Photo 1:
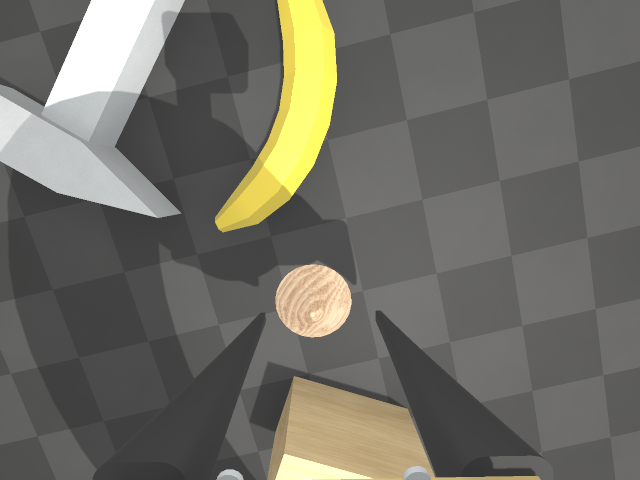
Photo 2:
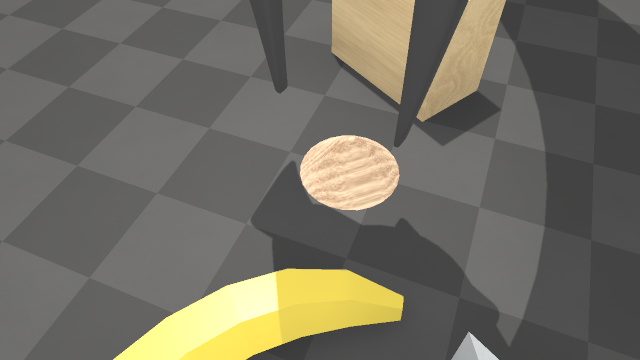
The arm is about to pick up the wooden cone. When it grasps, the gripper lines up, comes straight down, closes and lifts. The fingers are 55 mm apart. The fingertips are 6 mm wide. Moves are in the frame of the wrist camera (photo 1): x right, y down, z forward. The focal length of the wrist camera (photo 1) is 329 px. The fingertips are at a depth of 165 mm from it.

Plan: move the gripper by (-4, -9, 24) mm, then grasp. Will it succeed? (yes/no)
no
